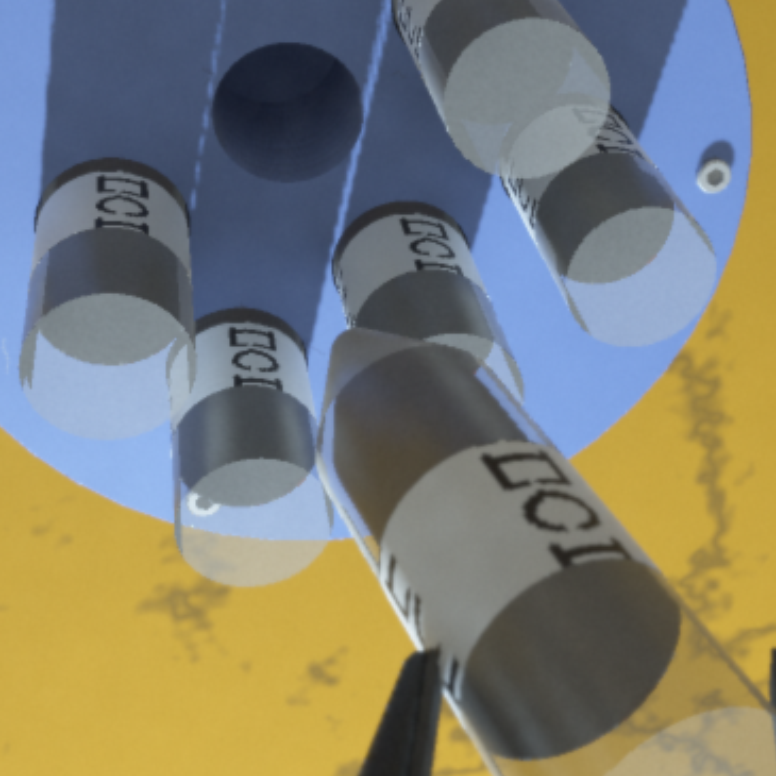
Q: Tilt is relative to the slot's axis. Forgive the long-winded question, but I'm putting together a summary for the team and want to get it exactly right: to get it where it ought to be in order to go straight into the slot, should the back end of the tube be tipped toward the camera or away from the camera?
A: Toward
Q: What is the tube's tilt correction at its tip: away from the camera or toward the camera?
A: The tip needs 3° away from the camera.
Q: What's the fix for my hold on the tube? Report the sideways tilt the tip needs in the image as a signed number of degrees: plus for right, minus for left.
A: 12°
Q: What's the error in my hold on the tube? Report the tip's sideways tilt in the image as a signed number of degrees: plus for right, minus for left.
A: -12°
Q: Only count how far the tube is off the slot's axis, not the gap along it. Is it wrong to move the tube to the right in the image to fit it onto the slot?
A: Yes
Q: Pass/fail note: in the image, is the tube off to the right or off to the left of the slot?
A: Off to the right
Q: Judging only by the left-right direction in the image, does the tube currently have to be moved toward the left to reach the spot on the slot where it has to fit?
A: Yes
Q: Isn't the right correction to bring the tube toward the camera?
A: Yes
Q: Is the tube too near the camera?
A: No
